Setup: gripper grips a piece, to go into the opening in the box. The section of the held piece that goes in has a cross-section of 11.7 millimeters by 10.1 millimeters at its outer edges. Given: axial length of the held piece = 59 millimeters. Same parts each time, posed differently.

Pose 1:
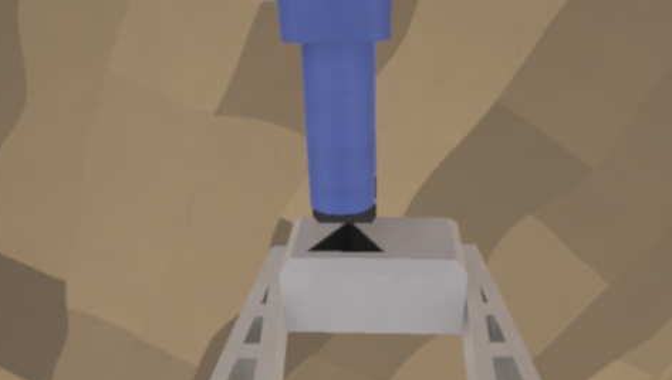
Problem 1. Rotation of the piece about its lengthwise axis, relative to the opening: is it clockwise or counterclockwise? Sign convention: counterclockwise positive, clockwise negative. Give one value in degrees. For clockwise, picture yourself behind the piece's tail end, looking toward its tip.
0
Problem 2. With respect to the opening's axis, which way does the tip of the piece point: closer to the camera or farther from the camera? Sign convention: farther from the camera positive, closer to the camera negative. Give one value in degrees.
0
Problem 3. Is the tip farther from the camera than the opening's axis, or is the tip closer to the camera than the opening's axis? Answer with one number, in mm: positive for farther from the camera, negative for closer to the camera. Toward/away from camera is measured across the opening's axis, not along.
0
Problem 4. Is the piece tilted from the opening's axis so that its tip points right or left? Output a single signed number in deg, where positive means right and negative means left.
0
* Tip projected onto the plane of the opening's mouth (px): [346, 240]

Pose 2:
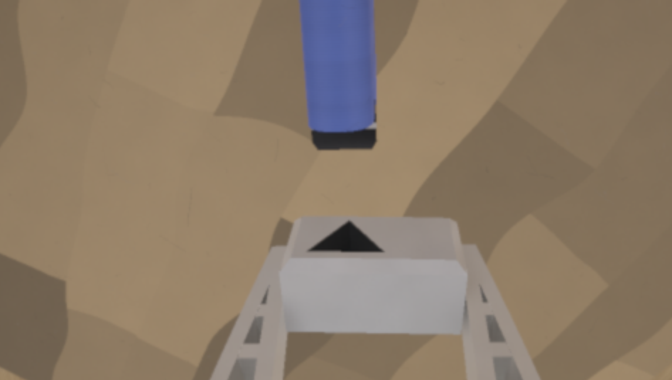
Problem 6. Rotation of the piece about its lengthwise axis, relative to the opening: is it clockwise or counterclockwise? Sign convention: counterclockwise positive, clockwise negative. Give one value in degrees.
-1
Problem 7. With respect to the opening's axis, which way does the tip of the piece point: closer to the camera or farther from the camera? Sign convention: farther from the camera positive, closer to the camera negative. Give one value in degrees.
-1
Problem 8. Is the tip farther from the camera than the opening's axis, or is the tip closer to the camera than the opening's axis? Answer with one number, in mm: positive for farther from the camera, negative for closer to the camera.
5
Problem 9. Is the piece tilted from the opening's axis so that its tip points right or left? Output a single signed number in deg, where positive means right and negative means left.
1
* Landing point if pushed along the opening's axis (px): [348, 228]

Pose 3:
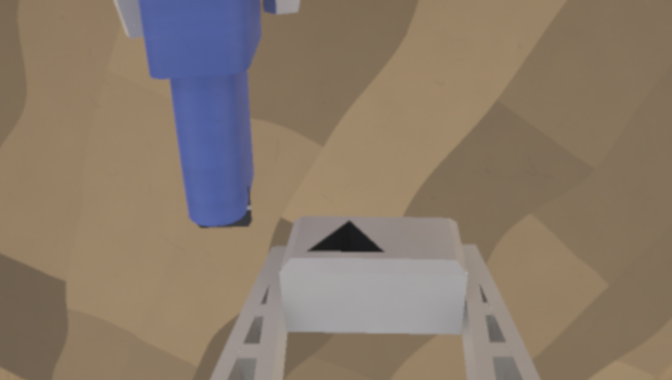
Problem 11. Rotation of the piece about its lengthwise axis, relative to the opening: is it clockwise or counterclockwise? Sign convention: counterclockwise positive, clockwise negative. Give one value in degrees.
6
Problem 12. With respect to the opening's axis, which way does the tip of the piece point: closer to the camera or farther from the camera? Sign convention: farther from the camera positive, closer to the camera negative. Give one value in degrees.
6
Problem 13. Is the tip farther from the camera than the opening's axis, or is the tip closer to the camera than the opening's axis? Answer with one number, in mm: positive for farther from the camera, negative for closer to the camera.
10
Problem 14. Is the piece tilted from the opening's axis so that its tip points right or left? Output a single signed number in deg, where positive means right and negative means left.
-2
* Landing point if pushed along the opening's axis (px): [227, 229]

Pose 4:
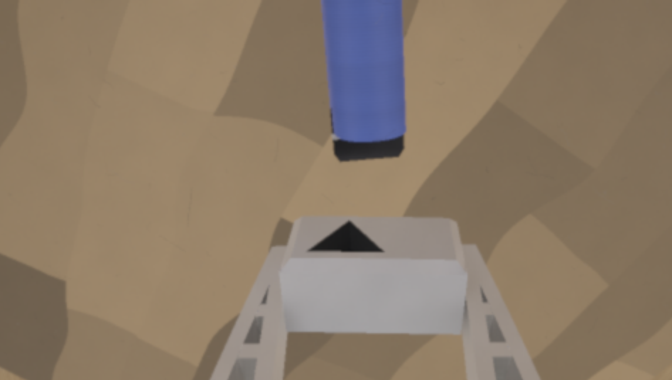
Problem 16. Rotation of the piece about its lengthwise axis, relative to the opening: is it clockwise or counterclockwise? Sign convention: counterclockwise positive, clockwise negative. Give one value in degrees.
8
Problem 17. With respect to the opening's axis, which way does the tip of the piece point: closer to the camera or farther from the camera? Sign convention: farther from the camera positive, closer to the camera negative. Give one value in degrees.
0
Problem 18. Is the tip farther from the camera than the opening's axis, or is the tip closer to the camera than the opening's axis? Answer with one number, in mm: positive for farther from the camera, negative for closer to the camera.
-4
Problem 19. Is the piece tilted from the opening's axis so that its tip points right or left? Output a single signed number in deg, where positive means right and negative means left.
2
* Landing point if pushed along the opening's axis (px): [368, 251]

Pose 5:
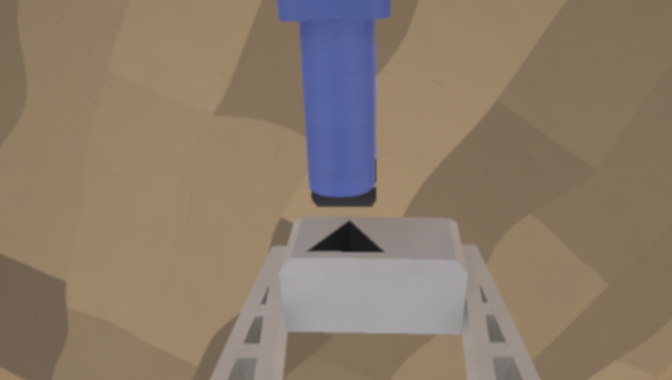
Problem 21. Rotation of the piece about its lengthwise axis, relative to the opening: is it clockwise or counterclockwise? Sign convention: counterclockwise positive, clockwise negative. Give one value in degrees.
0
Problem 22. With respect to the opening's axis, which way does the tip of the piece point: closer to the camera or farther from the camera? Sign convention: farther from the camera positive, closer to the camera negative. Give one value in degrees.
0
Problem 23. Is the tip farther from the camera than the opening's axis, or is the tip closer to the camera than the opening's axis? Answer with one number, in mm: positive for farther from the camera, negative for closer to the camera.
0
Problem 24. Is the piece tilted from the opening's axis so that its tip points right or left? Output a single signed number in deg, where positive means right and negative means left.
0
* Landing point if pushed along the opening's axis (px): [346, 240]

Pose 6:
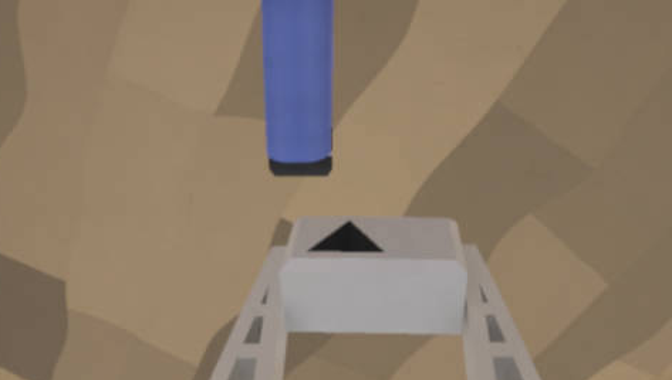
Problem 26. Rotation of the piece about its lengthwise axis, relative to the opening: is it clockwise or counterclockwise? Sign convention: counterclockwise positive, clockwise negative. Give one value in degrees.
4
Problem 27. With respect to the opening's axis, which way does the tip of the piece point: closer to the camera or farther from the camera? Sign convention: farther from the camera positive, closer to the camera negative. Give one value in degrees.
0
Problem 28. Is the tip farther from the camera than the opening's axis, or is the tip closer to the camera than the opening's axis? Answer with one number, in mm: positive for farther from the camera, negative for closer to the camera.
5
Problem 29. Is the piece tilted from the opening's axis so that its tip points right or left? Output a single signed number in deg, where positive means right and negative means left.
-2
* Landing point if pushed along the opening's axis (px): [306, 230]

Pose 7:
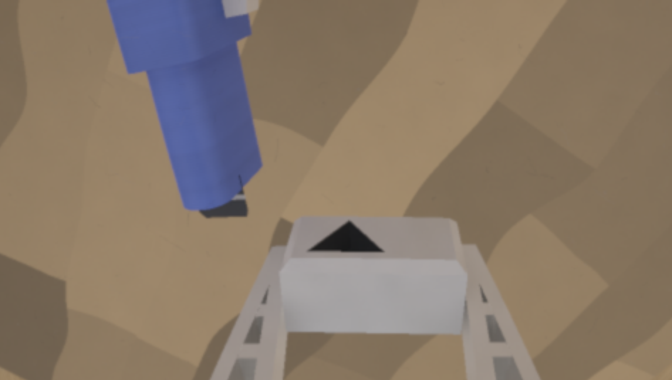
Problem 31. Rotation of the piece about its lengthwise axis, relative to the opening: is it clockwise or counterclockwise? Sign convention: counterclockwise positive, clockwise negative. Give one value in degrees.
-11
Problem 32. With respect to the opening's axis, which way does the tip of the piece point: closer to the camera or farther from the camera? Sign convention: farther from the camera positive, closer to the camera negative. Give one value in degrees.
-2
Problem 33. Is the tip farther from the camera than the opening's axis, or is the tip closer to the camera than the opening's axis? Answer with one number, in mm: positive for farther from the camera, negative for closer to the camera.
16
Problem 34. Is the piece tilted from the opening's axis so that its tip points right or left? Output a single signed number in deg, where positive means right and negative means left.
6
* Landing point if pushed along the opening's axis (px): [232, 216]
